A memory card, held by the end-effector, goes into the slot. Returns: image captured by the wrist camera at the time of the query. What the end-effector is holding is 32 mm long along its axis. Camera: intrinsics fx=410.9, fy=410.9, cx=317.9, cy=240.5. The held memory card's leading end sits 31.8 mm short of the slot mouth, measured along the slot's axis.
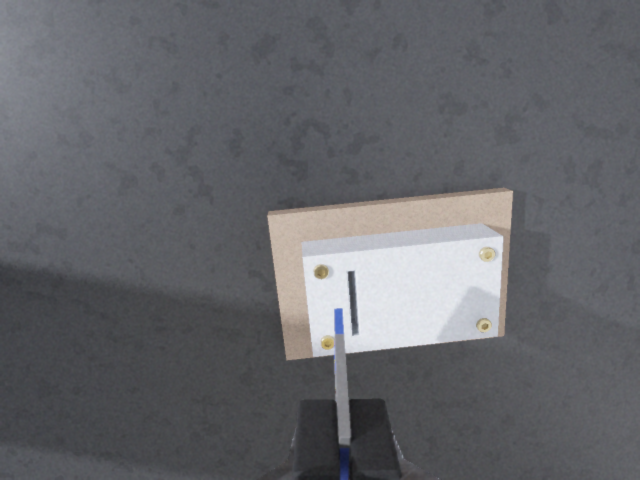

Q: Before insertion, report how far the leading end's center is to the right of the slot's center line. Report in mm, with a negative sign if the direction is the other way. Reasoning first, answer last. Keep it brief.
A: Leading end at (338, 339), slot at (353, 304)
Gap along the axis ≈ 31.8 mm
Pushed straight in, it lands at (328, 288)
Its miss has a component of 20.9 px left
Scale that way ≈ 2.97 px/mm
Offset = 20.9 / 2.97 = 7.0 mm
=> -7.0
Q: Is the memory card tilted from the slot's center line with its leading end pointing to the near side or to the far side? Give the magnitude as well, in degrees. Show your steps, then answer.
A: Leading end at (338, 339)
30 mm back along its center line: (343, 457)
If it were straight, that would be at (354, 423)
The difference has a component of 37.4 px to the far side
At about 4.04 px/mm, that's 37.4 / 4.04 = 9.3 mm
Its back end leans asin(9.3 / 30) = 18° that way, so its leading end points to the near side
=> near side, 18°
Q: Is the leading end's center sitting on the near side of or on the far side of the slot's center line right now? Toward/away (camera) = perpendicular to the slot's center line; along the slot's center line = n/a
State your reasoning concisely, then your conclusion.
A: Leading end at (338, 339), slot at (353, 304)
Gap along the axis ≈ 31.8 mm
Pushed straight in, it lands at (328, 288)
Its miss has a component of 21.9 px to the near side
Scale that way ≈ 2.68 px/mm
Offset = 21.9 / 2.68 = 8.2 mm
=> near side
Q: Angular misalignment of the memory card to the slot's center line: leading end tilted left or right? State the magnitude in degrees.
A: right, 8°
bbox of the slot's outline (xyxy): [347, 271, 359, 336]
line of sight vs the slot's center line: 28°
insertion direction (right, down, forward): [-0.06, -0.31, 0.95]
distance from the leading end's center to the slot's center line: 10.8 mm
